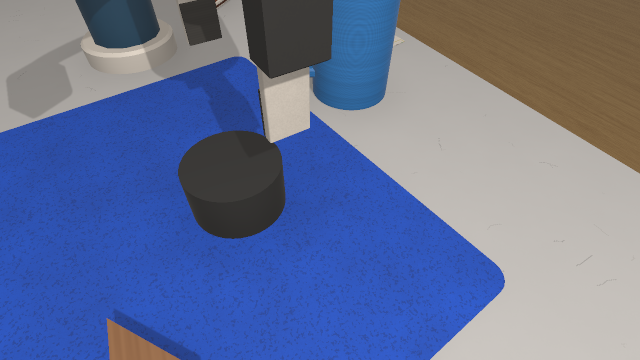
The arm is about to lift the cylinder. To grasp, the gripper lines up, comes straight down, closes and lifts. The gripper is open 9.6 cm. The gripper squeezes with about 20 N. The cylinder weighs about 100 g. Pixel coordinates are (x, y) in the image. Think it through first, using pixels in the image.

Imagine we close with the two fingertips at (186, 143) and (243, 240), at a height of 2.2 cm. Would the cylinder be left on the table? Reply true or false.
Way in: clear.
The fingers overlap it by 1.4 cm from their tips.
Width at the pads: 6.1 cm
Once gripped, the pads press on it about 10° from head-on.
Weight: about 100 g
Center of mass: (235, 182), 1.5 cm horizontally from the middle of where it's gripped
The pads can hold that.
Answer: false
